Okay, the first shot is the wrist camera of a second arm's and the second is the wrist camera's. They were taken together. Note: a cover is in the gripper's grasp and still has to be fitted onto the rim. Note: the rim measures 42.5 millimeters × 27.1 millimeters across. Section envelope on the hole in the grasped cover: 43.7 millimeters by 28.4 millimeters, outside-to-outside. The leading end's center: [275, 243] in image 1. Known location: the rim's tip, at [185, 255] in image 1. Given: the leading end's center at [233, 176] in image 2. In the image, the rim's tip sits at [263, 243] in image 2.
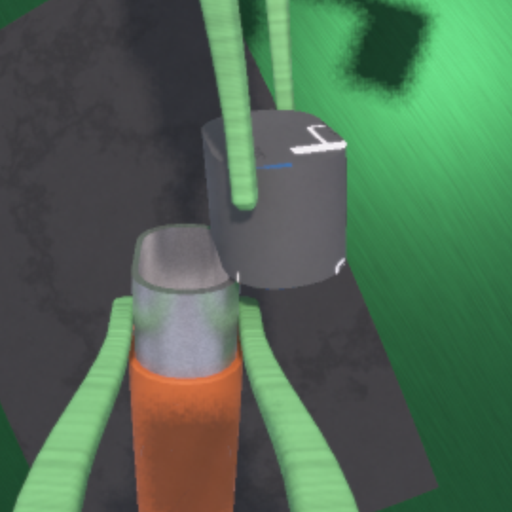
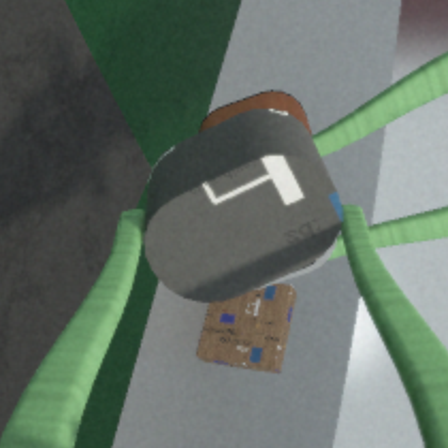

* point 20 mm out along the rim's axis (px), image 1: [185, 182]
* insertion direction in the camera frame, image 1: [0.00, 0.94, 0.34]
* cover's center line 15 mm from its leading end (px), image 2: [238, 203]
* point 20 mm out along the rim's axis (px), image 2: [266, 279]
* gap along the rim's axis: 3.3 mm
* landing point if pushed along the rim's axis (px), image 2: [233, 172]
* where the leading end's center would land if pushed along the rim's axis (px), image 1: [274, 254]
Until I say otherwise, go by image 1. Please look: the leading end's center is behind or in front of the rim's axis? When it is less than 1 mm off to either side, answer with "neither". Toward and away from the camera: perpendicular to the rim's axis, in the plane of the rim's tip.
behind
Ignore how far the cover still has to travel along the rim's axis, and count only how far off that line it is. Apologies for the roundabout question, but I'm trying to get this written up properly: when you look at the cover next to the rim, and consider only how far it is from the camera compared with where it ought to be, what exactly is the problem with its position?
It's too far from the camera
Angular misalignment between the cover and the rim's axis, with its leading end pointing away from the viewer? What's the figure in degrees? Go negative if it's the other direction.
3
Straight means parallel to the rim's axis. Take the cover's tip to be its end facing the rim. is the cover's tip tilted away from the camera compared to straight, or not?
yes
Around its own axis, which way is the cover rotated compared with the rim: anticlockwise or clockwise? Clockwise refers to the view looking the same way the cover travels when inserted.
anticlockwise
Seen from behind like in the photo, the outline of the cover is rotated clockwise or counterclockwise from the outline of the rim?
counterclockwise
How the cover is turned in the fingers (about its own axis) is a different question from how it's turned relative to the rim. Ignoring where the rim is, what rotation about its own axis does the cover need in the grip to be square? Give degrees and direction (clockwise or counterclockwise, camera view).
25° clockwise
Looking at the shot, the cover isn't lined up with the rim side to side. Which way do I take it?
Left
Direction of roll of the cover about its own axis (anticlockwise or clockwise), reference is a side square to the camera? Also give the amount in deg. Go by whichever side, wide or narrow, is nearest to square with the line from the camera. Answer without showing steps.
12° anticlockwise
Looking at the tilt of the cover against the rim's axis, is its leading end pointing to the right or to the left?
right
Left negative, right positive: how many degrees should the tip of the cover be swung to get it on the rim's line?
-6°
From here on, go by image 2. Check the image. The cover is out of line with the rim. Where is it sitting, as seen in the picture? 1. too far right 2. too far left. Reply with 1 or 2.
2
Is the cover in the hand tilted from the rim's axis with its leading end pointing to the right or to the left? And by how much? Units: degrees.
4° left
